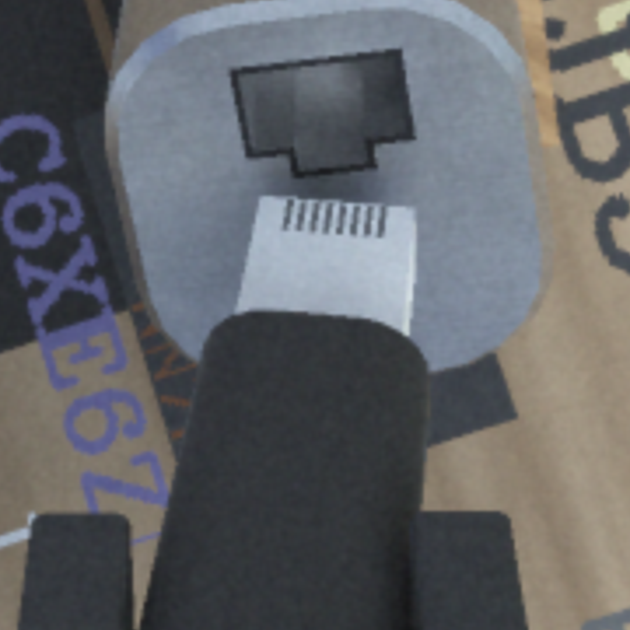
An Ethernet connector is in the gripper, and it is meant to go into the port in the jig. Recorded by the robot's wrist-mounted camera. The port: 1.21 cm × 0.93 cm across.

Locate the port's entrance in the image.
(322, 104)
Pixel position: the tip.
(337, 235)
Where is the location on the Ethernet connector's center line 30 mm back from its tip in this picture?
(289, 547)
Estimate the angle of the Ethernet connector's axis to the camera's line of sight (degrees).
39 degrees
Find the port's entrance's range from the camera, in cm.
16.0 cm
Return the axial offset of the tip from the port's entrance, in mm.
5.3 mm
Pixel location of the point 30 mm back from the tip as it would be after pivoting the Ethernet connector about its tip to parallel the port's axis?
(344, 538)
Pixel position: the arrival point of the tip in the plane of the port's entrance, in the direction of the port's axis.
(337, 193)
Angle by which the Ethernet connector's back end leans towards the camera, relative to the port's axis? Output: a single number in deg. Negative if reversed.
-2
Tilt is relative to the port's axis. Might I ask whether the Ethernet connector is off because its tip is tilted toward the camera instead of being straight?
Yes
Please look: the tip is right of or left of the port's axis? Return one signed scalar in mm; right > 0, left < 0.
1.0
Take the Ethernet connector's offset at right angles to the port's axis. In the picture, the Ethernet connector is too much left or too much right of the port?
Too much right
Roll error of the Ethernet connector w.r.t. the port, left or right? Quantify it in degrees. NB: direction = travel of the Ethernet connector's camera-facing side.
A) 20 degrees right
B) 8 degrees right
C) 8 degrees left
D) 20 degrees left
B
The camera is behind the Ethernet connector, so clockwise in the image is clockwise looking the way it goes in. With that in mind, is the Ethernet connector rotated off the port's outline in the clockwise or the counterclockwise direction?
It's rotated off in the clockwise direction.
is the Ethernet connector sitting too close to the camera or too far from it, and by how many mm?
too far from the camera, 8.1 mm
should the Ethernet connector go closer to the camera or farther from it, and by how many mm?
closer to the camera, 8.1 mm
